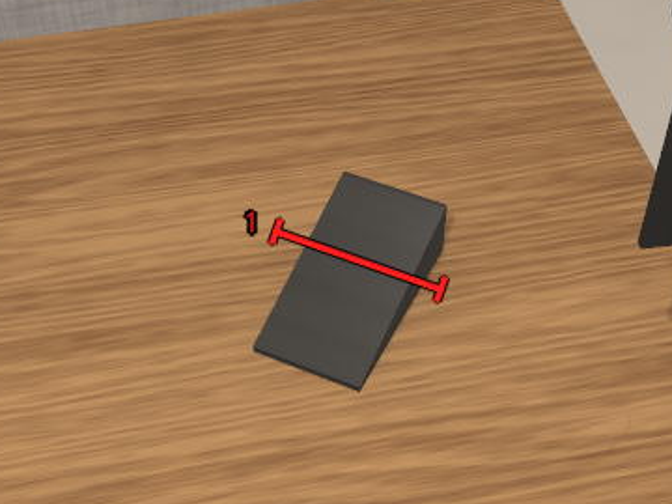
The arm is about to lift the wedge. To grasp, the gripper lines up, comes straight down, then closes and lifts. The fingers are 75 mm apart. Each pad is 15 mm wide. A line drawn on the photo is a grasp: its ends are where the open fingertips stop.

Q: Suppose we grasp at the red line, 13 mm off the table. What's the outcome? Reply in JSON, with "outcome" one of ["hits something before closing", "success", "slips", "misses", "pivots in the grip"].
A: {"outcome": "success"}
